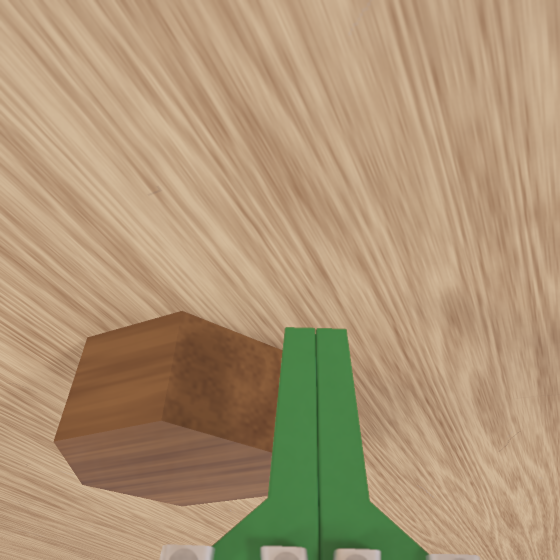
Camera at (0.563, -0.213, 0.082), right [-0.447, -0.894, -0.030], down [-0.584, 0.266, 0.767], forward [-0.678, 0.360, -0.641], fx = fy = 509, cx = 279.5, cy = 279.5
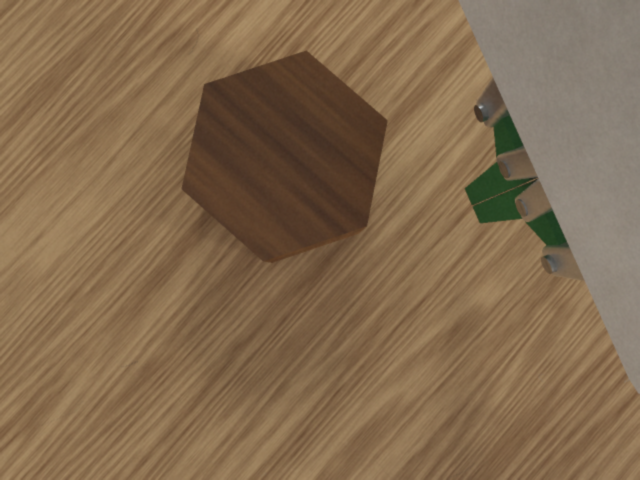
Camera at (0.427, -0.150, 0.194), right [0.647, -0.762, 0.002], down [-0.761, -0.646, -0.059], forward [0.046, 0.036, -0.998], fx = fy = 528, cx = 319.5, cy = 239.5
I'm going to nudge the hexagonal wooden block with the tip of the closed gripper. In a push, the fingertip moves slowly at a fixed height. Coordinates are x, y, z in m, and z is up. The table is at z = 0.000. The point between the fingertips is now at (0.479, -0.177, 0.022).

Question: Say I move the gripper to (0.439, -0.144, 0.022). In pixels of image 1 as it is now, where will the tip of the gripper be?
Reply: (267, 436)

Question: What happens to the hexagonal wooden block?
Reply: It slides, and turns clockwise by about 20° (seen from above).
